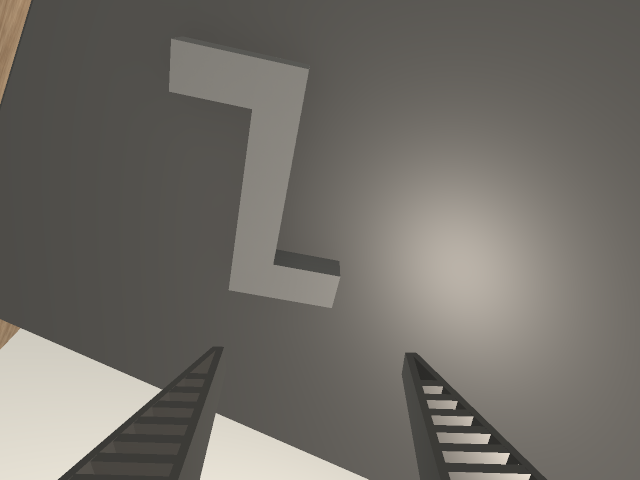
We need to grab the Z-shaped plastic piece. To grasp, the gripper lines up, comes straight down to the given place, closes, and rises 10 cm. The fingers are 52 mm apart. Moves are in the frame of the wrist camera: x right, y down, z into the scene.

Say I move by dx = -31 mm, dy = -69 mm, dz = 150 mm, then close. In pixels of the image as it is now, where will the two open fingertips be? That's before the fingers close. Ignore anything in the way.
(227, 186) and (309, 189)

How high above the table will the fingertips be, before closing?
13 mm

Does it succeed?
Yes.
